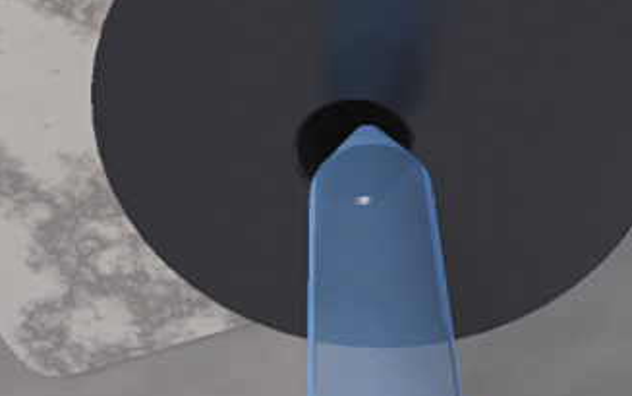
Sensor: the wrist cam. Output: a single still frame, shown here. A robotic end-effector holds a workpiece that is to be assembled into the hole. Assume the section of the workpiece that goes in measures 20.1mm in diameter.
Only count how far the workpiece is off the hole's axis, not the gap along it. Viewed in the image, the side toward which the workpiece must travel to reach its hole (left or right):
Left
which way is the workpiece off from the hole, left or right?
right
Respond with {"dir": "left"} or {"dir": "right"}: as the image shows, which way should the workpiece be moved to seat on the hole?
{"dir": "left"}
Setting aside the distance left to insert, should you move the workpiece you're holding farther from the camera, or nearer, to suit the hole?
Farther
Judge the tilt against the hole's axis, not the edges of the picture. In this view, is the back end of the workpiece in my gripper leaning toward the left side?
No
